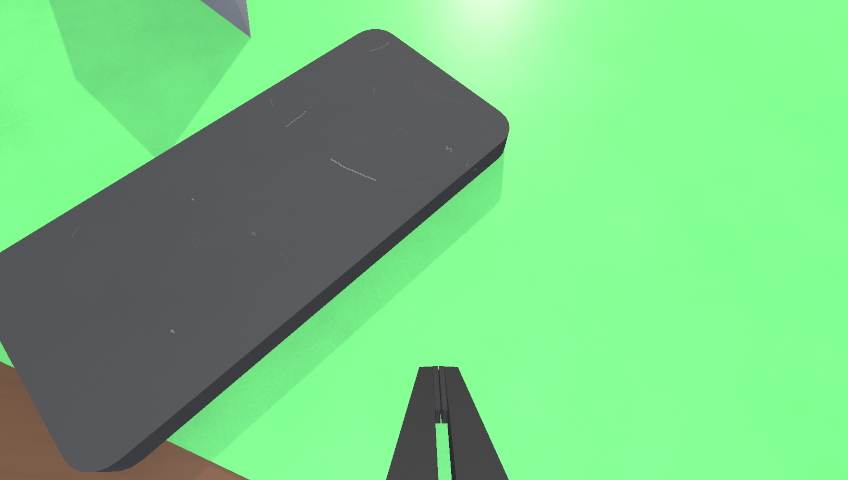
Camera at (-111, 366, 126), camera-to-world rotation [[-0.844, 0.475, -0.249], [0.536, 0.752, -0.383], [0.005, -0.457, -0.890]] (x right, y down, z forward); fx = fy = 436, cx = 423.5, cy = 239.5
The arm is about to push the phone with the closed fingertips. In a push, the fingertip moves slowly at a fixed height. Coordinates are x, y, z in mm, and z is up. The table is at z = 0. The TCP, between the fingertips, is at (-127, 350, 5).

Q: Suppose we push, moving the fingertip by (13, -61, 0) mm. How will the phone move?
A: It slides along with almost no turn.

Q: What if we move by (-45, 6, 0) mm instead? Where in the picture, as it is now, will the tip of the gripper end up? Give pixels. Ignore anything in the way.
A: (580, 305)

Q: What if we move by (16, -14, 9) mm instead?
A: (357, 353)
